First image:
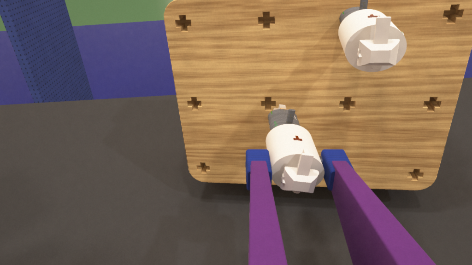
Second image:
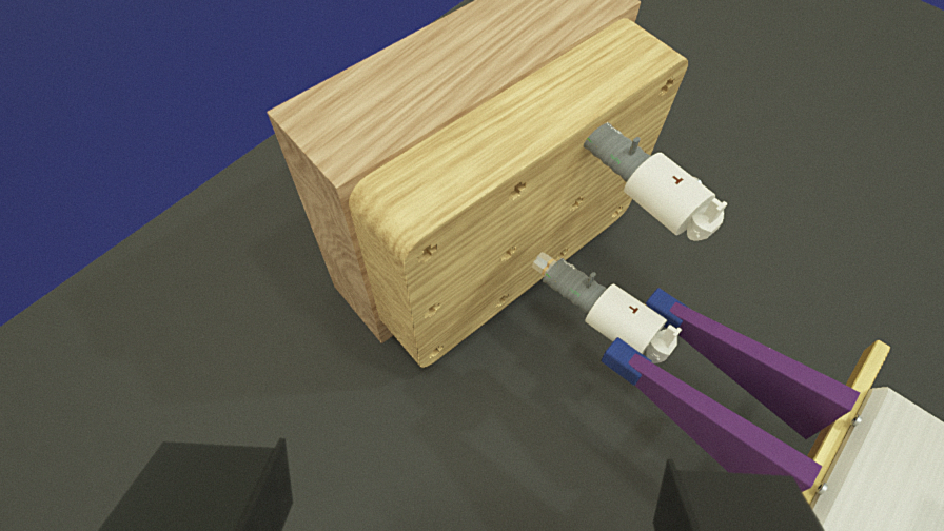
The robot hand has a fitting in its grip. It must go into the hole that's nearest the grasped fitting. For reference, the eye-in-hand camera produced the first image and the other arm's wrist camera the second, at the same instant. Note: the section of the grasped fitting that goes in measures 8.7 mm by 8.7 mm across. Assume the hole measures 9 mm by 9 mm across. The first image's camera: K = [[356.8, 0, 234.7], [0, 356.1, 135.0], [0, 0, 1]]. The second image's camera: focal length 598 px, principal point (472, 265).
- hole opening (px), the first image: (268, 104)
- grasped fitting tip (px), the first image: (280, 111)
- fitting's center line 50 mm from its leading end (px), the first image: (293, 156)
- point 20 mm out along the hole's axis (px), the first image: (265, 119)
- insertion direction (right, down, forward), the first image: [0.15, -0.51, 0.85]
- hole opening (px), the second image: (508, 253)
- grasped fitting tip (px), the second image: (537, 259)
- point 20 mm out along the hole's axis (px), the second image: (537, 282)
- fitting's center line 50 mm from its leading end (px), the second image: (626, 321)
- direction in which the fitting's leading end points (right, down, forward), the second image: [-0.76, -0.56, 0.34]
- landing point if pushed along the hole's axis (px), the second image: (521, 243)
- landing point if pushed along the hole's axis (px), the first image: (281, 102)
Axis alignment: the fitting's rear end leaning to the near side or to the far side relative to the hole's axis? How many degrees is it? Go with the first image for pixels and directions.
near side, 3 degrees
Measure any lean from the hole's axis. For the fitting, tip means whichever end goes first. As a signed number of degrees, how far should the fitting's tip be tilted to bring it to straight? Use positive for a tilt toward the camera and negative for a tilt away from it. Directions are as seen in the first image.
+3°
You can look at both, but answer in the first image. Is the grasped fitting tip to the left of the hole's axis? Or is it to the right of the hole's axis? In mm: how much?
right, 7.9 mm
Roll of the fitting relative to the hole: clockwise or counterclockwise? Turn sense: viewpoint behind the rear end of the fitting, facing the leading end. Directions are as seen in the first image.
clockwise
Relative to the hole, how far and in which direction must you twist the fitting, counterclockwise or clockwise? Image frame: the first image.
Twist it 11° counterclockwise.
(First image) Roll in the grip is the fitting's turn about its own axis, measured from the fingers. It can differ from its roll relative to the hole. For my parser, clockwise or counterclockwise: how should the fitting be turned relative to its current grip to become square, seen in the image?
counterclockwise
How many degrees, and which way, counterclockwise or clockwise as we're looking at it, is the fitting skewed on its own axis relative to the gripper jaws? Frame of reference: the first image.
7 degrees clockwise
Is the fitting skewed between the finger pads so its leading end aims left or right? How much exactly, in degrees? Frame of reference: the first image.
0 degrees
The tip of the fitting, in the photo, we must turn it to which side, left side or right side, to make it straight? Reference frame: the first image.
right
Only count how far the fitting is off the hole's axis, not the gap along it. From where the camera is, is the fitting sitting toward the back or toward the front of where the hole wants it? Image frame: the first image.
front
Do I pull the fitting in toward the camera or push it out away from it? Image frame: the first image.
Push it out away from the camera, 1.9 mm.
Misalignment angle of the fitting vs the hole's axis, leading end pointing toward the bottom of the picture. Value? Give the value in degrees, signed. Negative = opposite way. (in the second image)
9
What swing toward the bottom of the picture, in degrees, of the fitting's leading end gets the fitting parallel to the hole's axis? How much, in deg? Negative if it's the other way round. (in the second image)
-9
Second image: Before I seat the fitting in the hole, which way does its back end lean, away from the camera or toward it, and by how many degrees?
Away from the camera, by 2 degrees.
